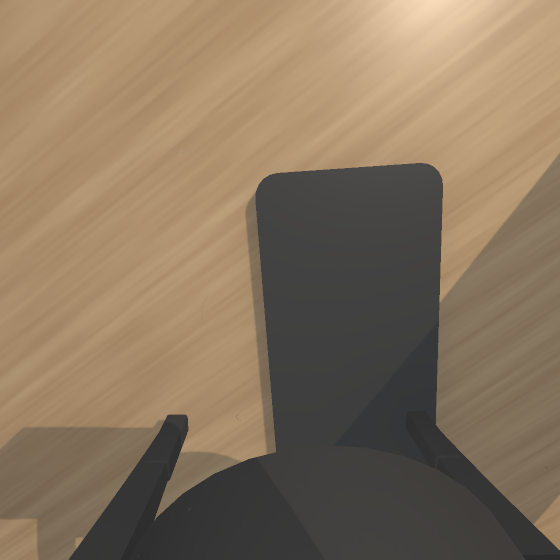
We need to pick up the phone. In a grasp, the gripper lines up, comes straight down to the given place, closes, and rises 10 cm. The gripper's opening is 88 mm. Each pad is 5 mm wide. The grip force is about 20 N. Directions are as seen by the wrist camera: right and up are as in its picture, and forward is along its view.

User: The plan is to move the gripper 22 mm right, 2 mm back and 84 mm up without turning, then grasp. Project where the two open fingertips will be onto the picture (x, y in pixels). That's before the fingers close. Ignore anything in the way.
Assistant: (243, 213) and (462, 213)

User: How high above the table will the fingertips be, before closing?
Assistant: 6 mm

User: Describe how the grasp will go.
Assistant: It's held firmly, and lifts cleanly.
